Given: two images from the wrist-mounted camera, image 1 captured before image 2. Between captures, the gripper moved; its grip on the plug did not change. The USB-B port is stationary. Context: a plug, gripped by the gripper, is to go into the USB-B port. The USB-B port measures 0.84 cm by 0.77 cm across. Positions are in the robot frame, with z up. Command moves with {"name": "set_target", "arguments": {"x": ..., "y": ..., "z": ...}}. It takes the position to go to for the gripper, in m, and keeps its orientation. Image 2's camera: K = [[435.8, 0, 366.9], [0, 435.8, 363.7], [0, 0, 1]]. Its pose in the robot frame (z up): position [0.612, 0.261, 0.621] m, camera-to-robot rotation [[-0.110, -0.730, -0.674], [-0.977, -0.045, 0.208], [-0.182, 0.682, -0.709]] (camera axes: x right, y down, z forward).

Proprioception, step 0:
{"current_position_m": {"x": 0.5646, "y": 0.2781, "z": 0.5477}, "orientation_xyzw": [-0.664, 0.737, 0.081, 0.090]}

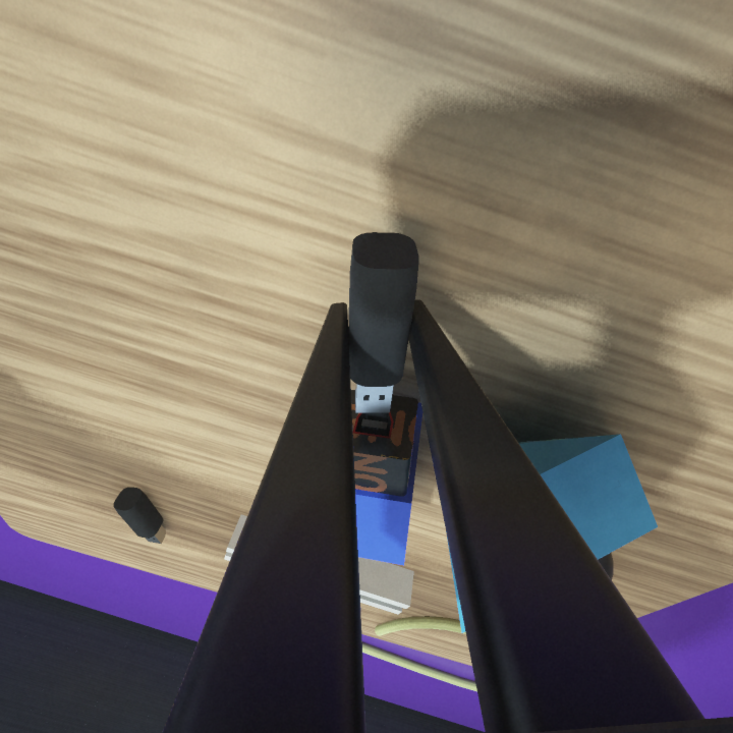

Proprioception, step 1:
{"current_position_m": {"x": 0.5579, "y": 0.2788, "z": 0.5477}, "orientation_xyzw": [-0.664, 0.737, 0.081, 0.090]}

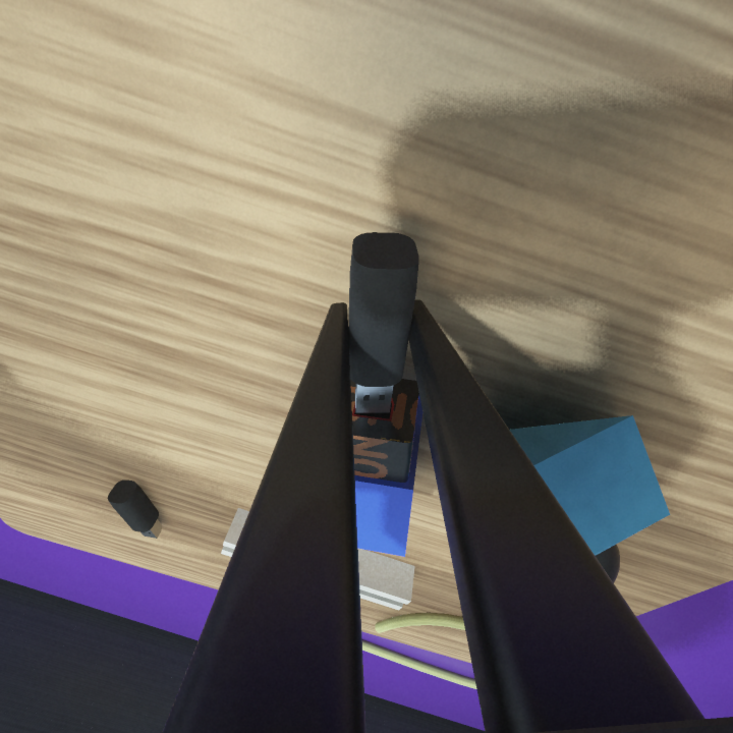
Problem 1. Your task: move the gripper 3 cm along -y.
{"name": "set_target", "arguments": {"x": 0.5579, "y": 0.2488, "z": 0.5477}}
